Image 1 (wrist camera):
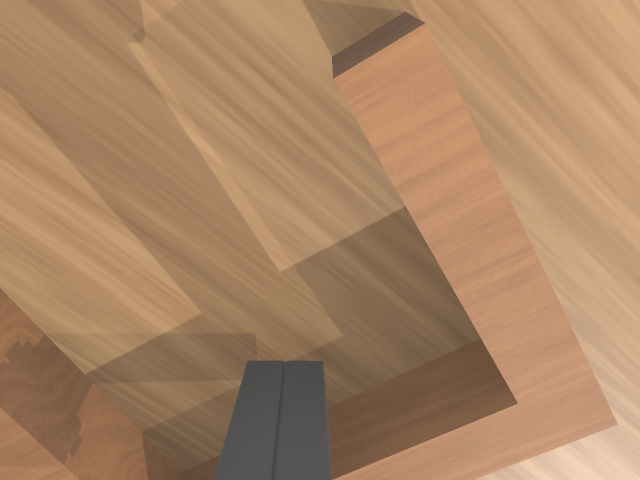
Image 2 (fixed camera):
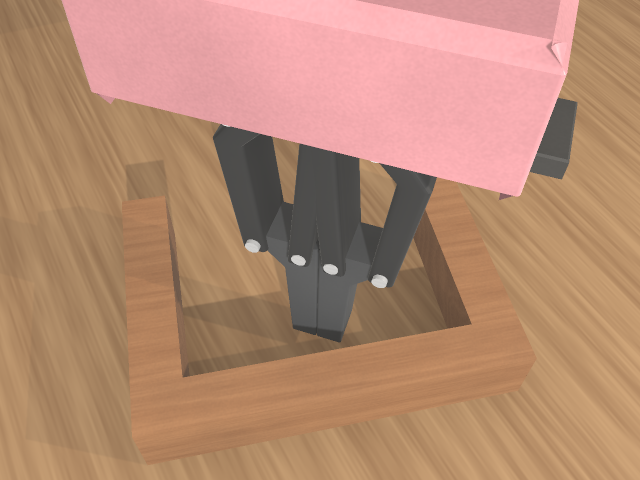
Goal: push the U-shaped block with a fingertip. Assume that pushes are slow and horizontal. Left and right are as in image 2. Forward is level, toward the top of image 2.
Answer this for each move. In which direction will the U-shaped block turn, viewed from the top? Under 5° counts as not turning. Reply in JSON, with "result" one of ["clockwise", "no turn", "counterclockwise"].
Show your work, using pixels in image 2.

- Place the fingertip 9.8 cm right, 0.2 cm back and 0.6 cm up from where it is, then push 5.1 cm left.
Center of mass: (319, 323)
Path: (594, 316) to (452, 315)
The line of the push goes through the center of mass.
That leaves almost no lever to turn it.
Answer: {"result": "no turn"}
